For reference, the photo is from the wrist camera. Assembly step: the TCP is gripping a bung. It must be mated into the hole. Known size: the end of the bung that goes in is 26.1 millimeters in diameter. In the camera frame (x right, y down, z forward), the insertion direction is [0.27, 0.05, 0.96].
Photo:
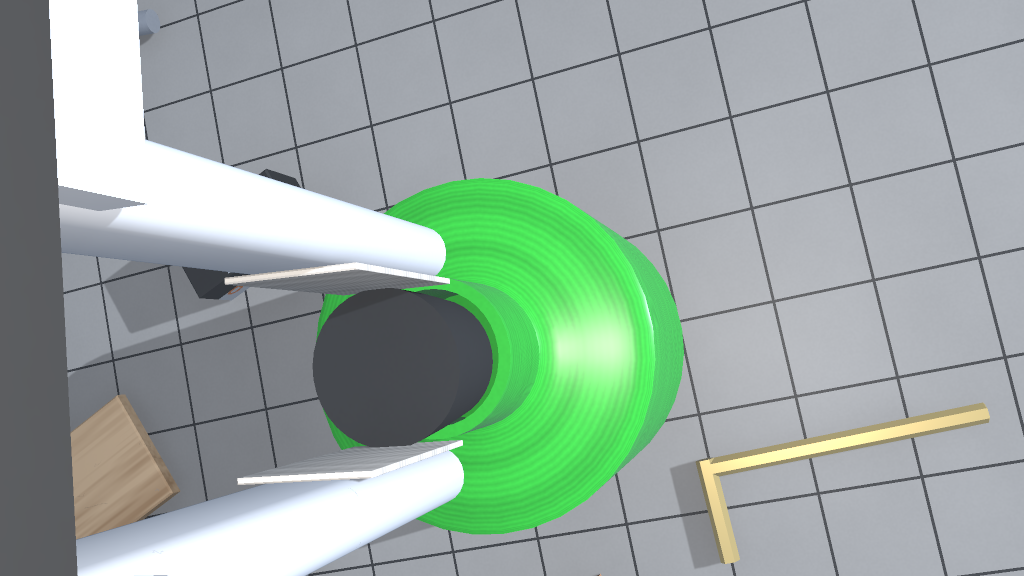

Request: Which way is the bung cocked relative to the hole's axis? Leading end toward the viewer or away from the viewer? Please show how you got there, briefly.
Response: Leading end at [434, 360]
20 mm back along its center line: [389, 367]
If it were straight, that would be at [394, 363]
The difference has a component of 5.1 px away from the viewer
At about 5.39 px/mm, that's 5.1 / 5.39 = 0.9 mm
Its rear end leans asin(0.9 / 20) = 3° that way, so its leading end points toward the viewer
Answer: toward

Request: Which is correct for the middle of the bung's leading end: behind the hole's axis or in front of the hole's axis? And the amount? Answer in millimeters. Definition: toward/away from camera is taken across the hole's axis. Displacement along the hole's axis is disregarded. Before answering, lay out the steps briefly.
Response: Leading end at [434, 360], hole at [432, 357]
Gap along the axis ≈ 1.7 mm
Pushed straight in, it lands at [437, 359]
Its miss has a component of 4.9 px toward the viewer
Scale that way ≈ 4.83 px/mm
Offset = 4.9 / 4.83 = 1.0 mm
Answer: in front, 1.0 mm

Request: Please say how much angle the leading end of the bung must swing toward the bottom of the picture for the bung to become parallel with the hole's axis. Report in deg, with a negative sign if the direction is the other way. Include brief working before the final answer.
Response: Leading end at [434, 360]
20 mm back along its center line: [389, 367]
If it were straight, that would be at [394, 363]
The difference has a component of 3.8 px toward the bottom of the picture
At about 5.8 px/mm, that's 3.8 / 5.8 = 0.7 mm
Its rear end leans asin(0.7 / 20) = 2° that way, so its leading end points toward the top of the picture
Answer: +2

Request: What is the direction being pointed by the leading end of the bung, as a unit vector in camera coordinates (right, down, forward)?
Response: [0.31, 0.01, 0.95]

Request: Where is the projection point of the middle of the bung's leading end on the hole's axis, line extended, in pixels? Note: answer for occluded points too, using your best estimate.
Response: [429, 357]
